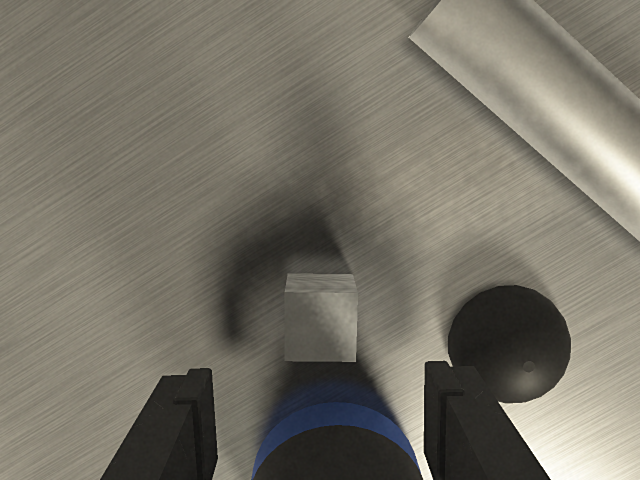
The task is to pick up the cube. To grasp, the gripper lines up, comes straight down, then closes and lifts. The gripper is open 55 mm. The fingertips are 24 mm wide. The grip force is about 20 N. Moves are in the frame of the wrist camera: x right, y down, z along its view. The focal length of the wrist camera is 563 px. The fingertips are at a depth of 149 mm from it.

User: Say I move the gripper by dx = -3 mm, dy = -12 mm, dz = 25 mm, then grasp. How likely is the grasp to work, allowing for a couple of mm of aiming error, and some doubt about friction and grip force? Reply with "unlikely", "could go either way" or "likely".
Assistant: likely

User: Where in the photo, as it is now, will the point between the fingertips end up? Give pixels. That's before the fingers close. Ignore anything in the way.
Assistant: [310, 347]
